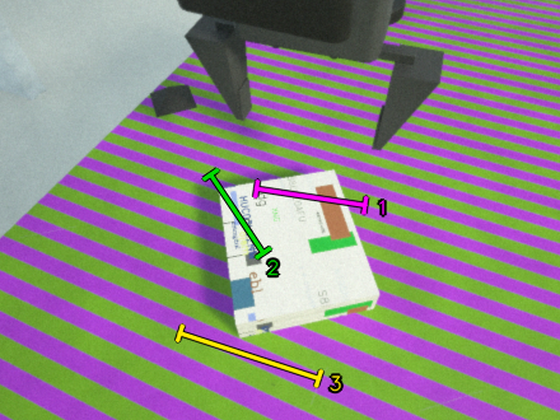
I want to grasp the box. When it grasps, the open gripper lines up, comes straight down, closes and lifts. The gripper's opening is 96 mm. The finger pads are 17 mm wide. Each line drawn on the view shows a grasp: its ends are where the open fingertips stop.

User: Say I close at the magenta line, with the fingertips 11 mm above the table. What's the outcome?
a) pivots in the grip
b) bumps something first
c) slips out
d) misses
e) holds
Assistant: b
